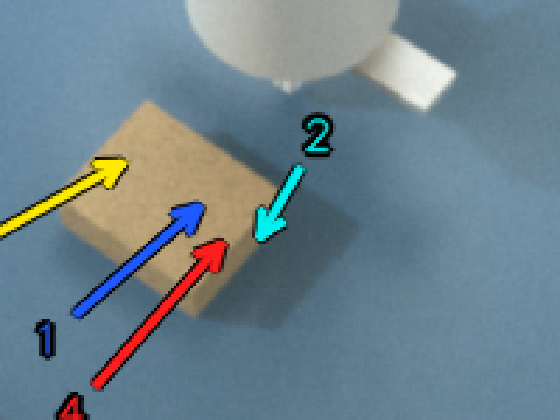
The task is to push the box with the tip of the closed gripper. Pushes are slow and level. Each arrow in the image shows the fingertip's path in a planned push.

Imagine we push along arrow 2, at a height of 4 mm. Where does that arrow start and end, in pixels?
From [299, 169] to [260, 236]

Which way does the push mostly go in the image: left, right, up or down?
down

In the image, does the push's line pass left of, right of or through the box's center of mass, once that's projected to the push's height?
Right of it

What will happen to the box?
It slides, and turns clockwise by about 20° (seen from above).
